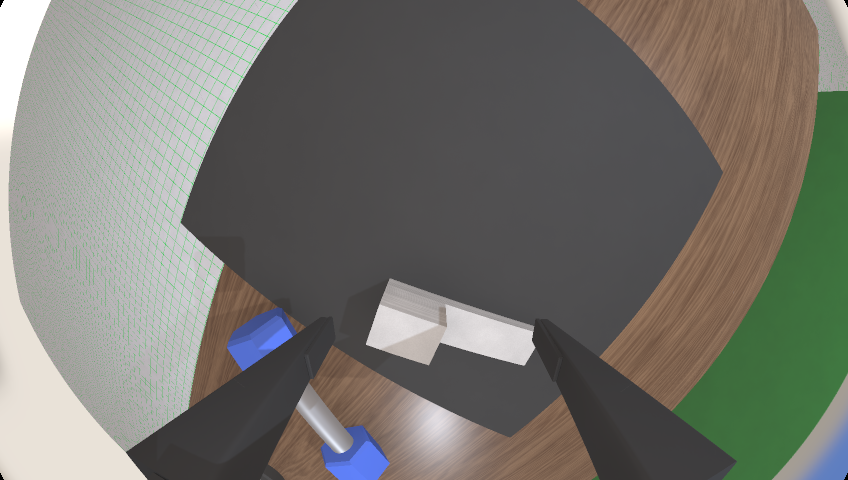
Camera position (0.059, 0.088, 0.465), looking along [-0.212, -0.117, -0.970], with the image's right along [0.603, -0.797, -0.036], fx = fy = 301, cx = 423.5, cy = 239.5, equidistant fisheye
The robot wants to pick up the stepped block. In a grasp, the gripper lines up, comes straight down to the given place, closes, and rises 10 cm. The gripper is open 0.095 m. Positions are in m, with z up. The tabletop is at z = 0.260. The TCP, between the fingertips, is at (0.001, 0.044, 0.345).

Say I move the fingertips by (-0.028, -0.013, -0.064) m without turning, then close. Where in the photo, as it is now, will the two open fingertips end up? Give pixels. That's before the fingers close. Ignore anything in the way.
(357, 318) and (491, 320)

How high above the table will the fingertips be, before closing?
0.021 m

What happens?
It's held firmly, and lifts cleanly.

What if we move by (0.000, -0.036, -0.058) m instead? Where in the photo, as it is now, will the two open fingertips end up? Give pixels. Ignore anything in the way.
(406, 314) and (544, 312)

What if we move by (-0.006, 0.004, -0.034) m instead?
(341, 302) and (504, 304)
